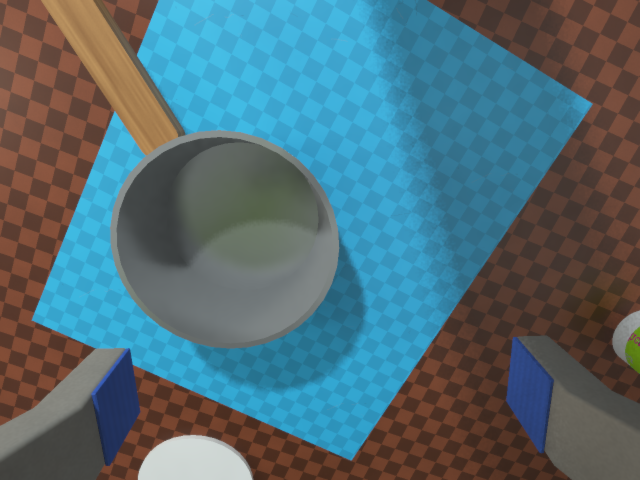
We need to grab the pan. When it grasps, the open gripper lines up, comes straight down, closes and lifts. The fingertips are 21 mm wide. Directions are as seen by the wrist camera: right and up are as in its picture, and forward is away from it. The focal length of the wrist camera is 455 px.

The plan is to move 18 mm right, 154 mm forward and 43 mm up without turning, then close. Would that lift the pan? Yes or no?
Yes

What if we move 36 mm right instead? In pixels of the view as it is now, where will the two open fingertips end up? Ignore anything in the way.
[262, 380] and [635, 369]

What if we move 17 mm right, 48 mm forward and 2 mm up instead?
[229, 336] and [502, 328]

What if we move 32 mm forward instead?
[172, 352] and [471, 343]

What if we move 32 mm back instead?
[75, 426] and [570, 411]

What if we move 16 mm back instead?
[109, 400] and [535, 387]

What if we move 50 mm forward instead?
[187, 341] and [456, 333]

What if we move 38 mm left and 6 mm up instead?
[3, 358] and [377, 347]
